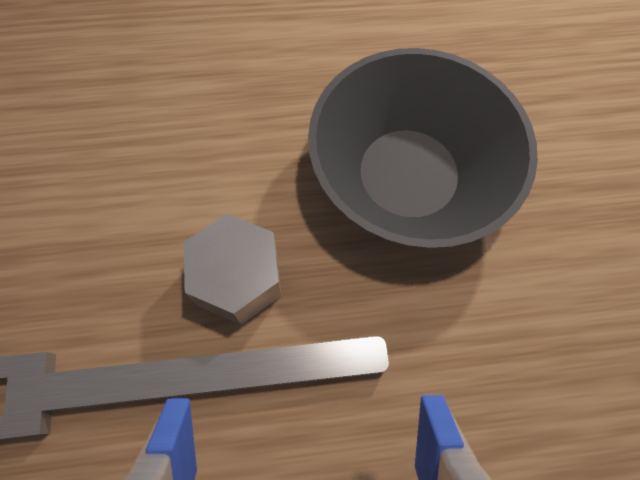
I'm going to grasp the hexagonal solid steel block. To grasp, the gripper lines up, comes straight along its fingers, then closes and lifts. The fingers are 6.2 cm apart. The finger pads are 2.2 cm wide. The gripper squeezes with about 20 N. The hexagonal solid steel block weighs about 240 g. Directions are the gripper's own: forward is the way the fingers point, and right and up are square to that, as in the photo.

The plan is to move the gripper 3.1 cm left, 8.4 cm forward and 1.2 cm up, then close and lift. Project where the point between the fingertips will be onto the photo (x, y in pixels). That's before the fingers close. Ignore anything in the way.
(234, 275)

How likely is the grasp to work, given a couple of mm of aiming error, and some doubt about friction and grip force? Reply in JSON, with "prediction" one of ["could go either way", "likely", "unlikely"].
{"prediction": "likely"}

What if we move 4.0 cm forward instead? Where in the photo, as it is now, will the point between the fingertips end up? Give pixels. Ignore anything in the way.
(306, 353)

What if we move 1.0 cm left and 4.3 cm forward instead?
(278, 348)

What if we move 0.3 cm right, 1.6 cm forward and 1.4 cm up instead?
(315, 357)

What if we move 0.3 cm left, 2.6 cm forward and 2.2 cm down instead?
(298, 432)

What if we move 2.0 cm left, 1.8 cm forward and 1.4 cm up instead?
(241, 355)

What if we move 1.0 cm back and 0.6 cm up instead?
(306, 443)
